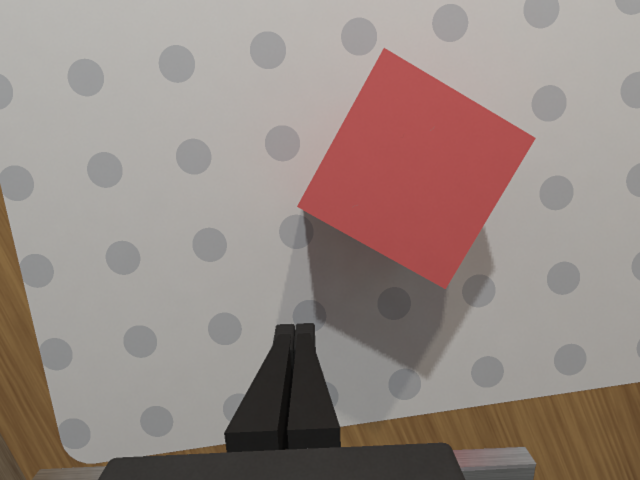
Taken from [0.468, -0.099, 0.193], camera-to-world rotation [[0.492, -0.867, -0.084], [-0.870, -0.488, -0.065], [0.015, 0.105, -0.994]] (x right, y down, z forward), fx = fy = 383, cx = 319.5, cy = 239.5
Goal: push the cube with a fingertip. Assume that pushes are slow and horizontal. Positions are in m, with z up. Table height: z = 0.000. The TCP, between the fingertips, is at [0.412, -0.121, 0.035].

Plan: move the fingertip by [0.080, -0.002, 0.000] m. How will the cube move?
It slides along with almost no turn.

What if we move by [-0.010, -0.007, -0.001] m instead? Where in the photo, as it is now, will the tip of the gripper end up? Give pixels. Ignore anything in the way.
[298, 367]

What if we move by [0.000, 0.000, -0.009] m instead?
[297, 333]
